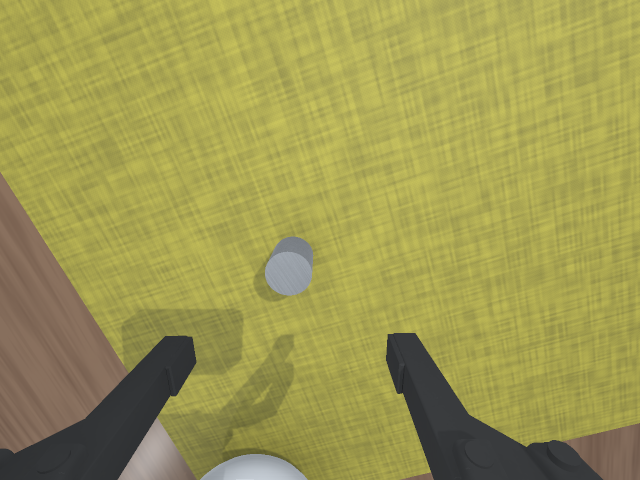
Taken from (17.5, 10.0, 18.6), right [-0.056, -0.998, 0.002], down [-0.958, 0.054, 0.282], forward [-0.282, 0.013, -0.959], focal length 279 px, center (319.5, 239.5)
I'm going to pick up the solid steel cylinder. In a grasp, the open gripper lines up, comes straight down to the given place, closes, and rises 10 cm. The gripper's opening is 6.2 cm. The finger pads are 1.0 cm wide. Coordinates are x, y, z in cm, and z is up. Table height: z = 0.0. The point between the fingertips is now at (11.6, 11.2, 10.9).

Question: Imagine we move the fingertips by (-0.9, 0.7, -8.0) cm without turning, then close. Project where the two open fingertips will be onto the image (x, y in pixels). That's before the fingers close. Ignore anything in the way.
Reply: (242, 276) and (344, 275)

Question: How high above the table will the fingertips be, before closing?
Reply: 3.0 cm

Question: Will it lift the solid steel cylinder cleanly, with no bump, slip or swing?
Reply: Yes.
